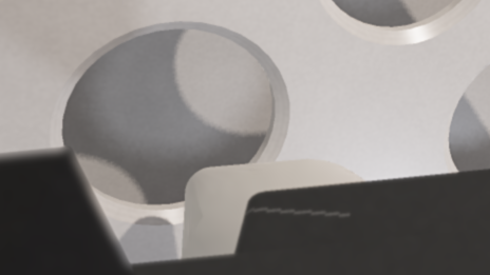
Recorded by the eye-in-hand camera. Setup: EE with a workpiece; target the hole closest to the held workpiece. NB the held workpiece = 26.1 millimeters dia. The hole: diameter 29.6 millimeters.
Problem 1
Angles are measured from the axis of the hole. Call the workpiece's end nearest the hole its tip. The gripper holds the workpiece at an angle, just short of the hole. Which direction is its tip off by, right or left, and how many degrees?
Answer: Left, 10 degrees
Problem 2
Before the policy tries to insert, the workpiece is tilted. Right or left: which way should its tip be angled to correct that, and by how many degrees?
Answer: Right, 10 degrees
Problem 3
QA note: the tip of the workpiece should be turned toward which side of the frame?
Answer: Right
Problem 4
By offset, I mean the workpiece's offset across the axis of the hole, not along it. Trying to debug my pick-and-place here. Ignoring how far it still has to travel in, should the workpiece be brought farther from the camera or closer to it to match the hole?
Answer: Closer
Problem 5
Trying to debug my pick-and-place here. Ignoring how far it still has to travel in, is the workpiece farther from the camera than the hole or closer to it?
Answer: Farther
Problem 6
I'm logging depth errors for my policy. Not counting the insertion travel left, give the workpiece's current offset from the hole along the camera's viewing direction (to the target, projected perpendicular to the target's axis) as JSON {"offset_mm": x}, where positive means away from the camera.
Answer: {"offset_mm": 3}
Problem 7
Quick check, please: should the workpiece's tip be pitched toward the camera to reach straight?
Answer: Yes
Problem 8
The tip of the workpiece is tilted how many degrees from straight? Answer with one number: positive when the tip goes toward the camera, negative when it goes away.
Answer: -6°
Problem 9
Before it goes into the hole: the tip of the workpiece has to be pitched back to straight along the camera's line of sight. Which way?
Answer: Toward the lens
